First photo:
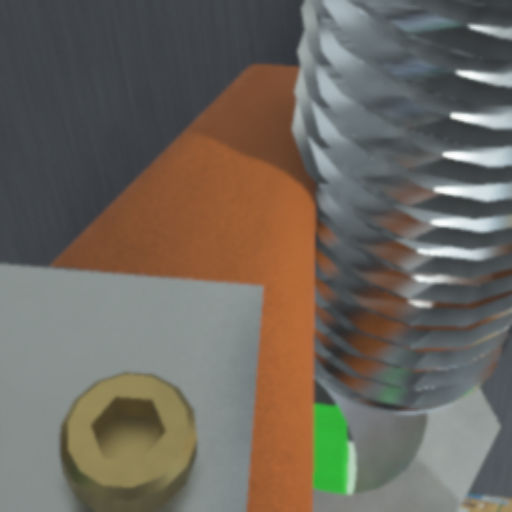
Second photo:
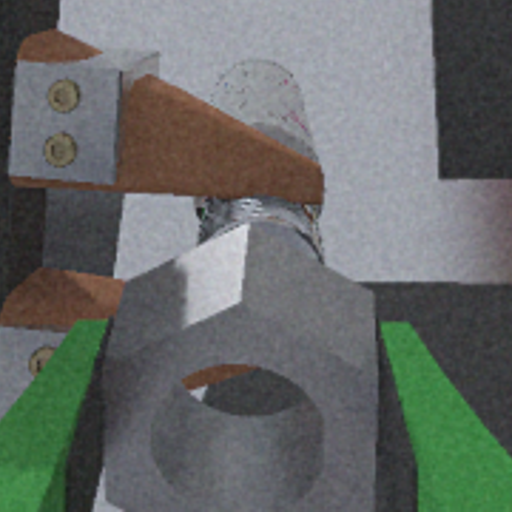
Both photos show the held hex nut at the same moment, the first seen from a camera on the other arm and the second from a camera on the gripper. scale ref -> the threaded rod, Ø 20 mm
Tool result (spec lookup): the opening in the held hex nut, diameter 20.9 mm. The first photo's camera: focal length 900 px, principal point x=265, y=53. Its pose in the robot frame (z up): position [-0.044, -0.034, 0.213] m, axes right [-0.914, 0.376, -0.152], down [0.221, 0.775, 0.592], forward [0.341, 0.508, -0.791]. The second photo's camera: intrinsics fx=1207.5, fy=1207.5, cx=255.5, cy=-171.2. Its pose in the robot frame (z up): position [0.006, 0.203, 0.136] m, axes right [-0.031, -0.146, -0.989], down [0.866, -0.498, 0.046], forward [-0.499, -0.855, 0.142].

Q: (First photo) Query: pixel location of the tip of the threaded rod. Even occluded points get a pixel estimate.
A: x=391, y=306

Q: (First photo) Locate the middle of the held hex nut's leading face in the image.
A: x=327, y=377

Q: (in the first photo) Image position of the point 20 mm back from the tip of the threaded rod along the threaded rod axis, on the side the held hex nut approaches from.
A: x=364, y=403

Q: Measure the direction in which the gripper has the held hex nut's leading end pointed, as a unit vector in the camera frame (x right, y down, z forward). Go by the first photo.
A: [0.34, -0.67, -0.66]

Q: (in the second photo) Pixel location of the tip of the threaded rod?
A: x=260, y=286

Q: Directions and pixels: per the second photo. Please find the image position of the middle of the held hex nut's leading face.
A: x=248, y=348

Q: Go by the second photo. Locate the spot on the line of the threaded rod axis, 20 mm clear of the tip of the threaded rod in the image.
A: x=261, y=335

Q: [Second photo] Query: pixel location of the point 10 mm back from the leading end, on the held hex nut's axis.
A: x=242, y=400

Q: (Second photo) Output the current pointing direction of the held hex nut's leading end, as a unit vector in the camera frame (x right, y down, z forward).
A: [0.06, -0.23, 0.97]

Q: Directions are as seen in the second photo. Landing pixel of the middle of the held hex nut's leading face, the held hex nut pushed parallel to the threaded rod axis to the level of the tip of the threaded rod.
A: x=248, y=319

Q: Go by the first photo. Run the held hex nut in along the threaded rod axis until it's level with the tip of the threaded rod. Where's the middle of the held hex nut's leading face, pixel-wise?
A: x=339, y=317

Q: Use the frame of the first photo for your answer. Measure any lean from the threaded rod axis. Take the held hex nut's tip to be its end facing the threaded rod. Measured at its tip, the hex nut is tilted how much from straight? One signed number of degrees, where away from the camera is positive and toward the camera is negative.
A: +6°

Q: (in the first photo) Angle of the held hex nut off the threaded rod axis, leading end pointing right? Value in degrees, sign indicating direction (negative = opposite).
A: +17

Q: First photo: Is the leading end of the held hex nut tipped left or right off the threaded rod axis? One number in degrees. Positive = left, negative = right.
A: -17

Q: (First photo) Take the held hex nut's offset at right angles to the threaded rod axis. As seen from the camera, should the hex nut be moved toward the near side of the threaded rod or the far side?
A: far

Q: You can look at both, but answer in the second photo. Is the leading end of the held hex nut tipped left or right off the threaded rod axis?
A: Right

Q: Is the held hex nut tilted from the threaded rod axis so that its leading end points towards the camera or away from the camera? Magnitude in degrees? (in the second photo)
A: 18° towards

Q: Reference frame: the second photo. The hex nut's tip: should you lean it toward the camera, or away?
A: away
